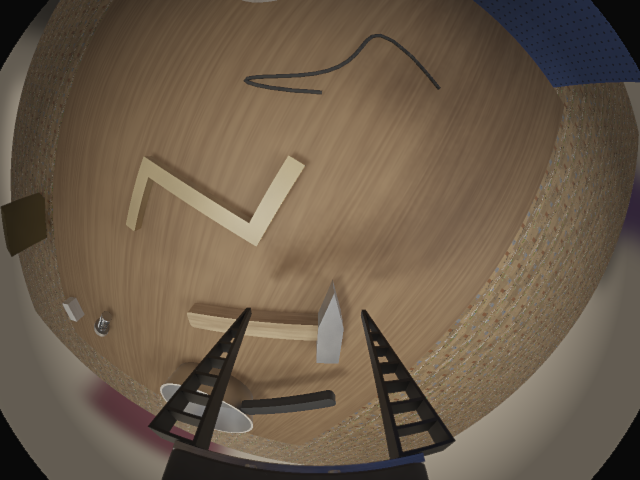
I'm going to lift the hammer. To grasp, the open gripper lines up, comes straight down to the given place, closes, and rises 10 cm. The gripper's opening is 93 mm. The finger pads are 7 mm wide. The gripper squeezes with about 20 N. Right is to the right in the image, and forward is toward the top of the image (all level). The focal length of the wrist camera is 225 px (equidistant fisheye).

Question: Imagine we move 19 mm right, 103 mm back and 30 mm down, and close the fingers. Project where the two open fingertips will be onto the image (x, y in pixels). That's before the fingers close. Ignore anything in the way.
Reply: (287, 361) and (363, 360)

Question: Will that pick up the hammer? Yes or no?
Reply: No

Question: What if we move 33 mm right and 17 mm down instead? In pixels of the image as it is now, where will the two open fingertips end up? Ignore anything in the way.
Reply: (291, 300) and (393, 299)

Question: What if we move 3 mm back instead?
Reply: (251, 313) and (360, 315)

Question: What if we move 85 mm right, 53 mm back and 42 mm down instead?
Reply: (343, 325) and (419, 320)

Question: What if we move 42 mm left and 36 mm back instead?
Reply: (217, 335) and (312, 343)

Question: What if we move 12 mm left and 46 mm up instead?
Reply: (220, 347) and (353, 354)

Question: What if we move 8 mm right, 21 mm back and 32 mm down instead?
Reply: (269, 308) and (361, 309)
